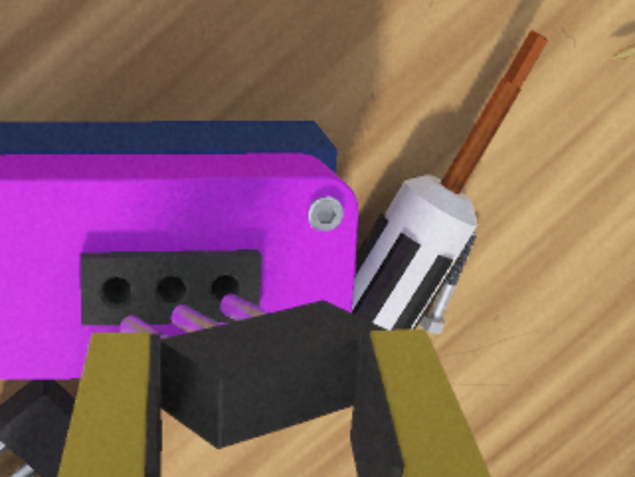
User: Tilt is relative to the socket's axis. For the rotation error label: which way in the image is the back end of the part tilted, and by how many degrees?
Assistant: Right, 24°
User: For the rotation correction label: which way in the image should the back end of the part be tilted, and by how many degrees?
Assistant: Left, 24°
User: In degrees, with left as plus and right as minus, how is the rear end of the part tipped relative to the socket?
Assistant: -24°
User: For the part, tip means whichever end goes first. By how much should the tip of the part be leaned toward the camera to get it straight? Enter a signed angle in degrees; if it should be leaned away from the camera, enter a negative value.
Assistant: -9°
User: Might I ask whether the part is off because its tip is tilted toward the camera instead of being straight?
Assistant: Yes
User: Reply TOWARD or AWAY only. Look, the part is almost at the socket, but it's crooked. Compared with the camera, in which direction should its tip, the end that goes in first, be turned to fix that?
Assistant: AWAY
